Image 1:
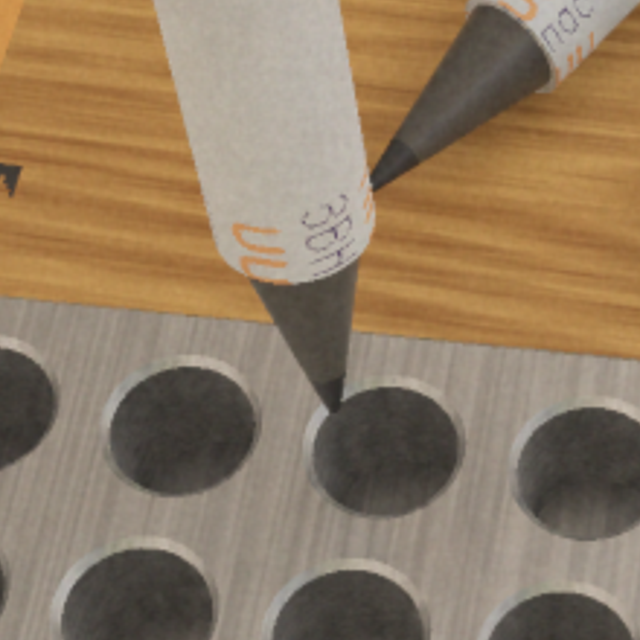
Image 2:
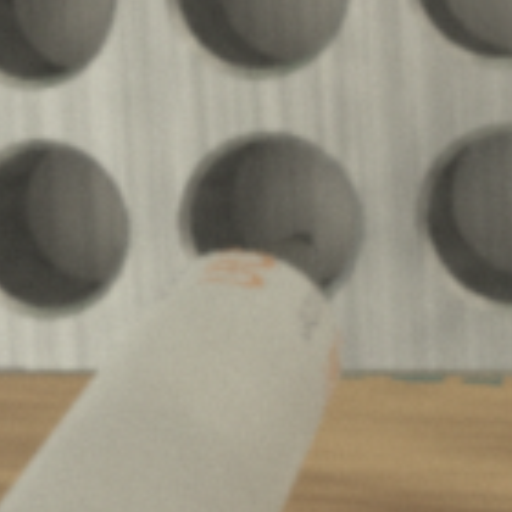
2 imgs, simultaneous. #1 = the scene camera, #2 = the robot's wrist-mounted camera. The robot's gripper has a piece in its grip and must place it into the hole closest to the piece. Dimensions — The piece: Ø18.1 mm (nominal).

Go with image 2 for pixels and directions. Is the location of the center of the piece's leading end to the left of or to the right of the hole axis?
Right

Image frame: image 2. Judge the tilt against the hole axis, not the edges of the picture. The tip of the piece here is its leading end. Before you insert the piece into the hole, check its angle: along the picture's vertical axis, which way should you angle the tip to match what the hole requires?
Down

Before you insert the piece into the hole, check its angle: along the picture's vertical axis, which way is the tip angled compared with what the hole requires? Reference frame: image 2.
Up

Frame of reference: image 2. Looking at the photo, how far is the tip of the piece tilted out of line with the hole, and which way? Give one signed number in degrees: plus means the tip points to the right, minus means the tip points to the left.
-2°

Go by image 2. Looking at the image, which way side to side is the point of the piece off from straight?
Left
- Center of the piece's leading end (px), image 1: (333, 407)
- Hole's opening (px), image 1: (384, 446)
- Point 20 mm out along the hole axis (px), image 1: (361, 364)
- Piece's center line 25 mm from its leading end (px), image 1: (304, 268)
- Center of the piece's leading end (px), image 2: (305, 239)
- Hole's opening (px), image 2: (269, 224)
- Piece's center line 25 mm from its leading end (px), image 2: (258, 319)
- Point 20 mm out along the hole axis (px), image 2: (225, 250)
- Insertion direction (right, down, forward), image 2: [0.33, -0.07, 0.94]
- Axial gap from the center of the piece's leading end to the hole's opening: 7.4 mm
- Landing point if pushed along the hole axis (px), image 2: (318, 230)
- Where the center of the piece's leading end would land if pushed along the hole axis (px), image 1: (343, 436)

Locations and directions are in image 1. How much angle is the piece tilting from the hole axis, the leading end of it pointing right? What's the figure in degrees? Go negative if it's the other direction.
-3

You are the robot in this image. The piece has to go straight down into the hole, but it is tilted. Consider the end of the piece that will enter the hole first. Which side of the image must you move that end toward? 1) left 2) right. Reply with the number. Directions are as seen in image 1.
2
